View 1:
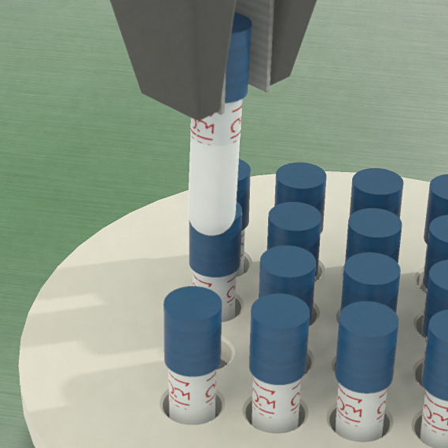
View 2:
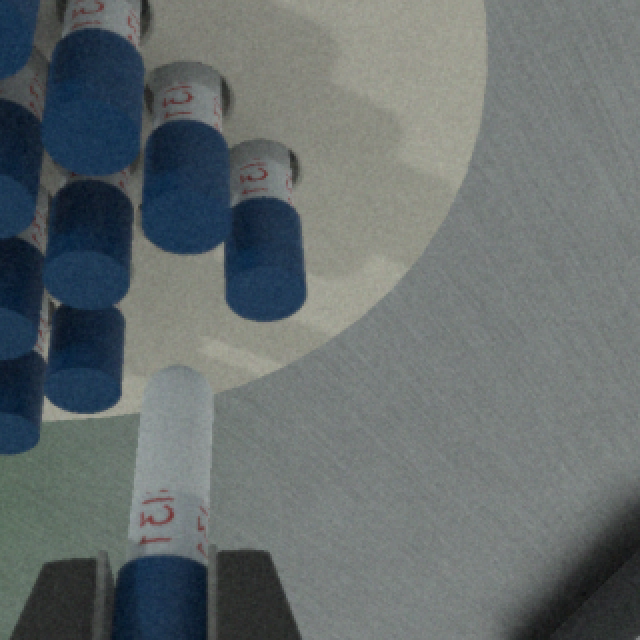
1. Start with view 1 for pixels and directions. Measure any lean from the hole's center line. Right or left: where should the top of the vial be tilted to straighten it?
left
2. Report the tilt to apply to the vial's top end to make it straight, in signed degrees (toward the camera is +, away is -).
+2°
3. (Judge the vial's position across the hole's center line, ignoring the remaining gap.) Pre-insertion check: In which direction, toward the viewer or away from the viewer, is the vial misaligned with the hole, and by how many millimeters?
Toward the viewer, 2.8 mm
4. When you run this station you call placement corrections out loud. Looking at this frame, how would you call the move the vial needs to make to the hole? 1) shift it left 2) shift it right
1
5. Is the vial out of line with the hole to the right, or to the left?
right
